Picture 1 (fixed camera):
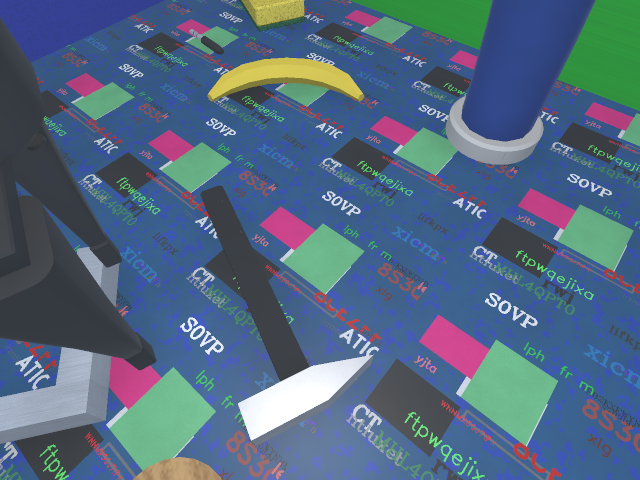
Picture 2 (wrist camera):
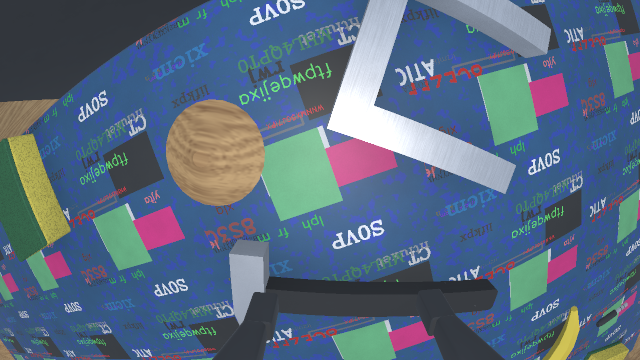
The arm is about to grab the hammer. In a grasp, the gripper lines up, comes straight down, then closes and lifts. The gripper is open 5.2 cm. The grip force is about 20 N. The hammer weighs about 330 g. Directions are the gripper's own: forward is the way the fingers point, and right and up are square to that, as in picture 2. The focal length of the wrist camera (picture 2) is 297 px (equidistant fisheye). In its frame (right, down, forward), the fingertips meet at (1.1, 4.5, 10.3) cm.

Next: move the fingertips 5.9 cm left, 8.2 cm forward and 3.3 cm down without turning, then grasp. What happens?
It's held firmly, and lifts cleanly.

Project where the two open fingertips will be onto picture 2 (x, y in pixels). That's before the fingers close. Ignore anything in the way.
(214, 264) and (287, 268)

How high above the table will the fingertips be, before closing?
1.8 cm

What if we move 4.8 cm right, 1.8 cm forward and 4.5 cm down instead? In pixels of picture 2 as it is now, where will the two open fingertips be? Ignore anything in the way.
(385, 348) and (476, 336)

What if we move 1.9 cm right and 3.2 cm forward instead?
(328, 262) and (435, 258)
